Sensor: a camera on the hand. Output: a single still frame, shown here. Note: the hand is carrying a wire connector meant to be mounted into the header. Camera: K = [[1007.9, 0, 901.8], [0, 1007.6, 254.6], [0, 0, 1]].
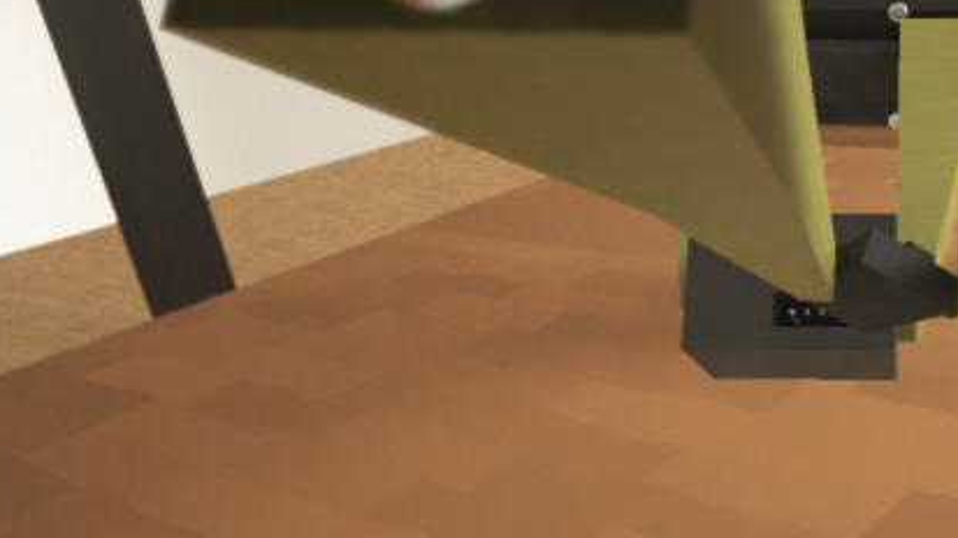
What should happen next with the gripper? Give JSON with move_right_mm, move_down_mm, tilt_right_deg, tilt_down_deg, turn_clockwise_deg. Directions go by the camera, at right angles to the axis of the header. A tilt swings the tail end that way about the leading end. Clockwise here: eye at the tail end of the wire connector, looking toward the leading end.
{"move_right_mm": -1.9, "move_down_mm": -0.2, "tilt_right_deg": -34, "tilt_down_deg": -2, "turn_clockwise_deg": -19}
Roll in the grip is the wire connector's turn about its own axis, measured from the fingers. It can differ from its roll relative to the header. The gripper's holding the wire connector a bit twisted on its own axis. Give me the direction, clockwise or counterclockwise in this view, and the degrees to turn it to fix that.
Counterclockwise, 20°
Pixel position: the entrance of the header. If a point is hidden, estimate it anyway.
(821, 309)
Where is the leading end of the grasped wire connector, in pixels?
(830, 298)
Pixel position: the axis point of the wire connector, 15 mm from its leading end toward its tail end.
(884, 282)
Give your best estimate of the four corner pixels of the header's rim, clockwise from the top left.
(773, 292), (871, 293), (871, 327), (771, 326)
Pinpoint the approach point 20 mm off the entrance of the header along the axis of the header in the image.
(812, 279)
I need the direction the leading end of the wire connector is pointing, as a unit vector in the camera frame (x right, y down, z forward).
[-0.57, 0.19, 0.80]
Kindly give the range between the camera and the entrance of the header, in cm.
16.6 cm
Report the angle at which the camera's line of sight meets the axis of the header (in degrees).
13 deg
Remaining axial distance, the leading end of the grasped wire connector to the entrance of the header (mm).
Hard to tell when looking along the axis: about 4 to 21 mm. A side view would help.
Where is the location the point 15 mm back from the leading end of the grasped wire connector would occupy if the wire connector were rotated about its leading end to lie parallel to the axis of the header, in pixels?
(824, 273)
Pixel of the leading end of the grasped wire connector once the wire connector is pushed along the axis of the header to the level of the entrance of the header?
(833, 310)
